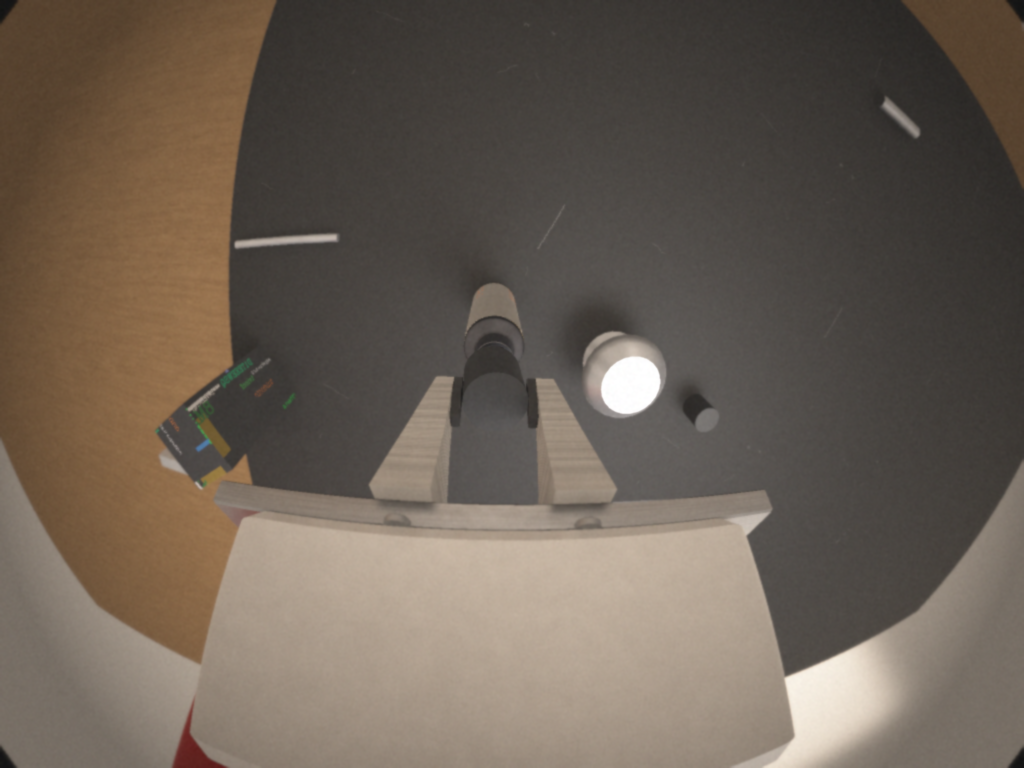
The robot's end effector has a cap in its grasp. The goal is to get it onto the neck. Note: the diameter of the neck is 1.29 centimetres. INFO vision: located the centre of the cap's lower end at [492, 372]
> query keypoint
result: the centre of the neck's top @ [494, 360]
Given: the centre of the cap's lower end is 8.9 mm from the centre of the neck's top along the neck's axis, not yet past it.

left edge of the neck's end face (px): [474, 360]
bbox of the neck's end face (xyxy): [474, 341, 514, 379]
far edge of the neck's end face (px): [494, 379]
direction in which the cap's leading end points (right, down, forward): [-0.09, -0.42, 0.90]
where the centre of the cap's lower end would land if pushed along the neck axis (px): [492, 361]
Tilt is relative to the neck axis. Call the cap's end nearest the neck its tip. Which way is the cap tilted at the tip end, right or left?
Left
